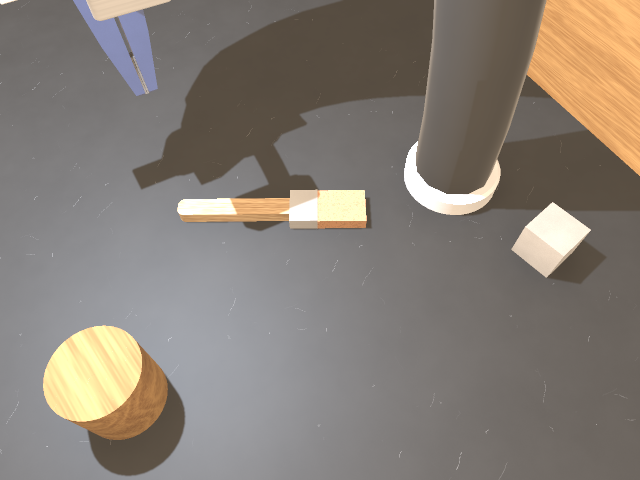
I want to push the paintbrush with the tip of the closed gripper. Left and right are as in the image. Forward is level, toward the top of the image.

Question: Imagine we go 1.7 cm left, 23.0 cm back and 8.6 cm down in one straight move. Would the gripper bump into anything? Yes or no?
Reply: Yes
